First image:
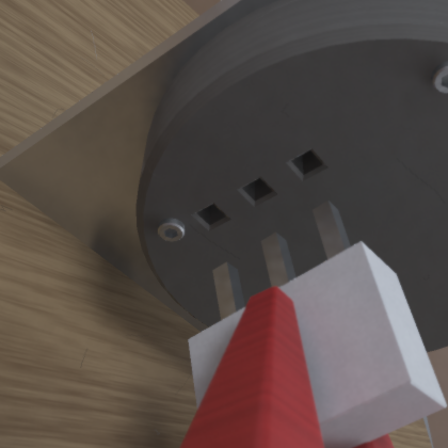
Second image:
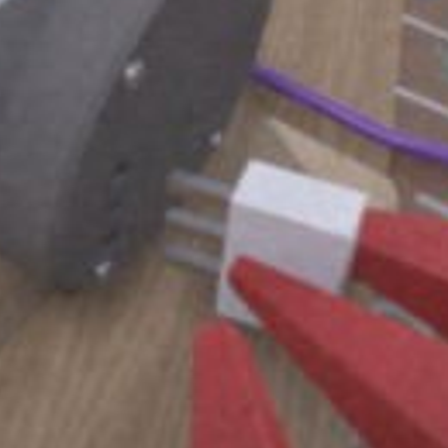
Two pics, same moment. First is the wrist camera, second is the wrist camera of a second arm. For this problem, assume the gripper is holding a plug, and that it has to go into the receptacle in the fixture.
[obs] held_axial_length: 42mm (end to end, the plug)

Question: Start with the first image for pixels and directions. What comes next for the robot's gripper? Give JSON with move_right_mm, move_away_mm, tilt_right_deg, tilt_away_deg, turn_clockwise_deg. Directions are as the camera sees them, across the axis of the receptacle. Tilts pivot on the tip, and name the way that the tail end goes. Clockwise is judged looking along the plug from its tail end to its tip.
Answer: {"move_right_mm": -3.1, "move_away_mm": -2.6, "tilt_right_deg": -10, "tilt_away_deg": -4, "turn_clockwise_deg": 0}
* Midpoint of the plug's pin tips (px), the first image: (273, 240)
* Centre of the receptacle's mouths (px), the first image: (257, 192)
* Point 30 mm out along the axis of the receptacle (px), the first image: (257, 309)
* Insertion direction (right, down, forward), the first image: [0.00, -0.72, 0.69]
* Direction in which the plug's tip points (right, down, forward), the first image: [-0.18, -0.75, 0.63]
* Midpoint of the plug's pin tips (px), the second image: (167, 217)
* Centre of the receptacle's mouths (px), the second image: (115, 207)
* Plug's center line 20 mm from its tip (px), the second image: (251, 244)
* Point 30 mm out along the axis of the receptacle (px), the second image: (230, 272)
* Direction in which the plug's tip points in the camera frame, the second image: [-0.88, -0.26, 0.40]
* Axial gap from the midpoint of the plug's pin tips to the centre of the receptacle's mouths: 11.2 mm
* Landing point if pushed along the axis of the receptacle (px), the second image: (125, 194)
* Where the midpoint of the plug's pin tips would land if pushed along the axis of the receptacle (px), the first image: (272, 201)
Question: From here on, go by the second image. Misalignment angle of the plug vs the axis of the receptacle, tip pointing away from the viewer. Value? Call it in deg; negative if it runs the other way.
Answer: -1
